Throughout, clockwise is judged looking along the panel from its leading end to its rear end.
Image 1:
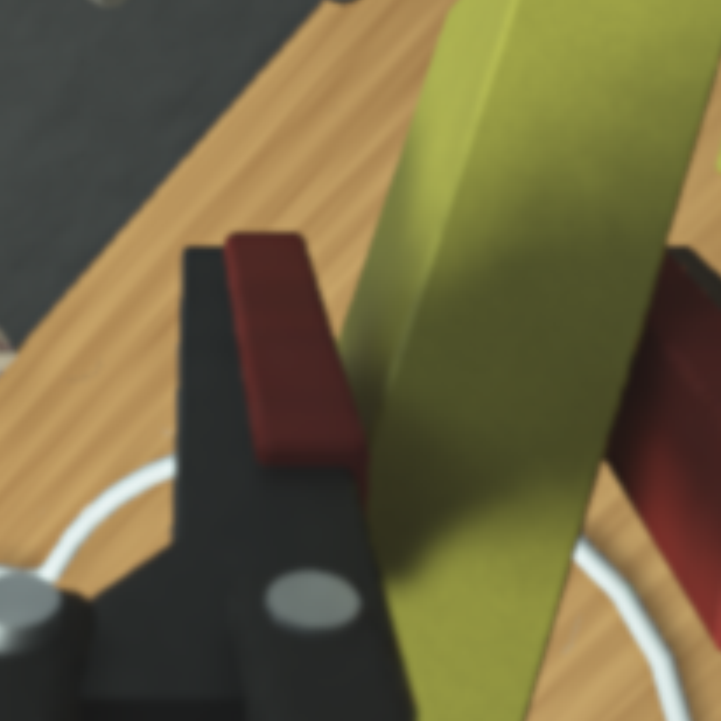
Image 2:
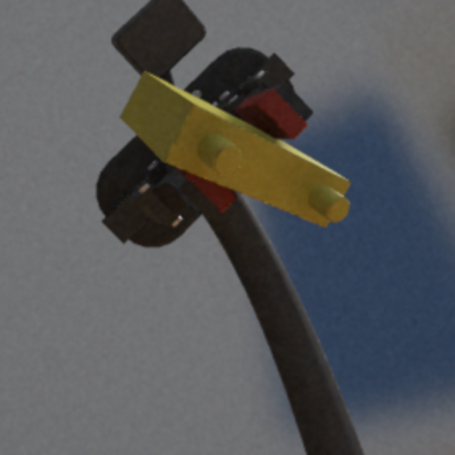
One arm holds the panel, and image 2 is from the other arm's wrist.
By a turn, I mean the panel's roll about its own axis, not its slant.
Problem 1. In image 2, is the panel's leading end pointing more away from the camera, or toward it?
toward

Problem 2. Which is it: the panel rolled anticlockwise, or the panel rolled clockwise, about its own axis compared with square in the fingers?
anticlockwise

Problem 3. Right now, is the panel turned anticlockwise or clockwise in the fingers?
anticlockwise
